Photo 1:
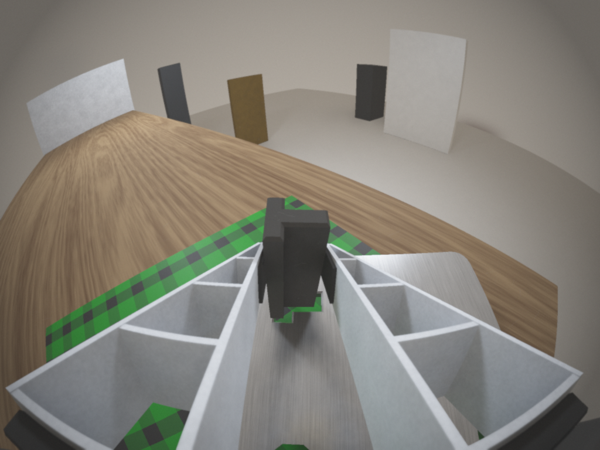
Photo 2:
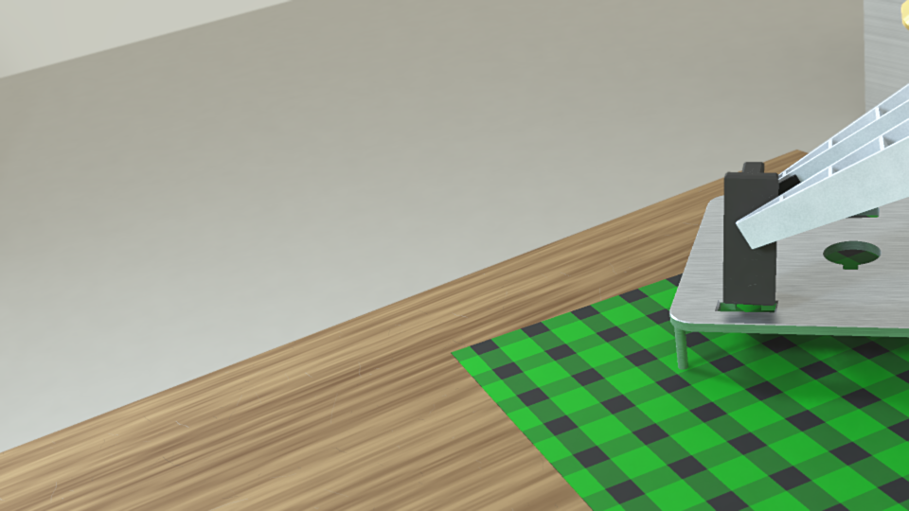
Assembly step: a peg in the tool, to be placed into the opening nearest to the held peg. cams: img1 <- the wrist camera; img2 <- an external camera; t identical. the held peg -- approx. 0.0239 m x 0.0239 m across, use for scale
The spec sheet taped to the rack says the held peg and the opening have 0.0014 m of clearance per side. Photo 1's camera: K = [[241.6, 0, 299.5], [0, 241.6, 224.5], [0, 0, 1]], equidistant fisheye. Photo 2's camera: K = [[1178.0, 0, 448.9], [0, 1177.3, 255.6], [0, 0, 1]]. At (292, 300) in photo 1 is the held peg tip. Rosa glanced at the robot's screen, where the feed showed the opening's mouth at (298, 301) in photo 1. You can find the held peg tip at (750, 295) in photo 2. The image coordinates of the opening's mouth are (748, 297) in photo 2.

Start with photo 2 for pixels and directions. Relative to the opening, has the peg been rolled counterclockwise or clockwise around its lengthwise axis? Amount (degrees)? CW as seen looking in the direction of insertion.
counterclockwise, 3°
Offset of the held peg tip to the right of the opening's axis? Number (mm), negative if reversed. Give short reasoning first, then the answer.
Bottom at (750, 295), opening at (748, 297)
Gap along the axis ≈ 2.9 mm
Pushed straight in, it lands at (750, 301)
Its miss has a component of 1.5 px right
Scale that way ≈ 2.13 px/mm
Offset = 1.5 / 2.13 = 0.7 mm
=> 0.7
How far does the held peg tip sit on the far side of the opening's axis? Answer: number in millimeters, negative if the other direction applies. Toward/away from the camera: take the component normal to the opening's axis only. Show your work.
Photo 2: bottom at (750, 295), opening at (748, 297)
Photo 1: bottom at (292, 300), opening at (298, 301)
Let g be the gap along the axis, d the offset away from photo 2's camera, and s the offset to the right in photo 2
s ≈ 0.7 mm
In photo 2 it looks 0.9 mm out along the axis: 0.88 g + 0.47 d = 0.9
In photo 1 it looks -3.5 mm across the axis (right is positive): 1.0 d + 0.04 s = -3.5
Solving: g = 2.9 mm, d = -3.5 mm
=> -3.5
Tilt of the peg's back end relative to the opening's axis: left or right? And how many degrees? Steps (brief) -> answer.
Bottom at (750, 295)
50 mm back along its center line: (752, 197)
If it were straight, that would be at (744, 200)
The difference has a component of 8.1 px right
At about 2.22 px/mm, that's 8.1 / 2.22 = 3.6 mm
Its back end leans asin(3.6 / 50) = 4° that way, so its bottom points left
=> right, 4°
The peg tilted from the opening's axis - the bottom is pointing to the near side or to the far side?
near side
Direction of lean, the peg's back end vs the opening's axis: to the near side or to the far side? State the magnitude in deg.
far side, 5°
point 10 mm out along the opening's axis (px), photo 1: (297, 291)
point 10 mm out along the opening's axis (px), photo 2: (747, 279)
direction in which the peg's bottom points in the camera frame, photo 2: [0.07, 0.93, 0.36]
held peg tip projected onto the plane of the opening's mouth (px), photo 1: (292, 303)
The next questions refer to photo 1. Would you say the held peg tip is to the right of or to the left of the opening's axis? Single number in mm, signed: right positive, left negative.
-3.5
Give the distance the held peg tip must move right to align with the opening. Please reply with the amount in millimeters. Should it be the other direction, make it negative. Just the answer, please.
3.5
